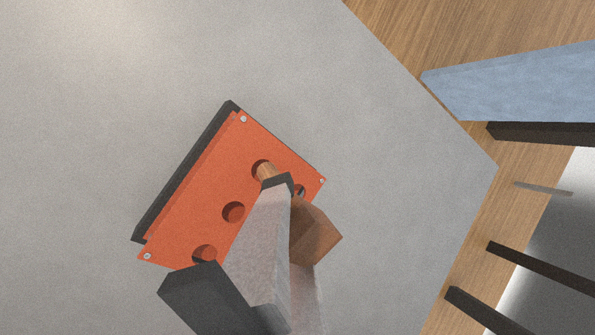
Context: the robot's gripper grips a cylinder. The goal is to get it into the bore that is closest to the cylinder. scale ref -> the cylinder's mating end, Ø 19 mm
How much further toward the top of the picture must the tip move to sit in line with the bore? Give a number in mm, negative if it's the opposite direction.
-1

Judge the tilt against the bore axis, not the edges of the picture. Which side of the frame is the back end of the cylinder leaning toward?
Left

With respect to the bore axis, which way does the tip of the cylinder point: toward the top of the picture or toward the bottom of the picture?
up

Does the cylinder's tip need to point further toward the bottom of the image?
Yes
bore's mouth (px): [262, 170]
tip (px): [266, 170]
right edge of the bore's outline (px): [273, 169]
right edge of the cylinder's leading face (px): [275, 170]
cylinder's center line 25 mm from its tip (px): [274, 185]
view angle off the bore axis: 23.2°
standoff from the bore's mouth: 6 mm
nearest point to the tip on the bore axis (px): [264, 171]
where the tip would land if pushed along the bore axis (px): [264, 169]
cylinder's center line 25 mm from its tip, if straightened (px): [276, 177]
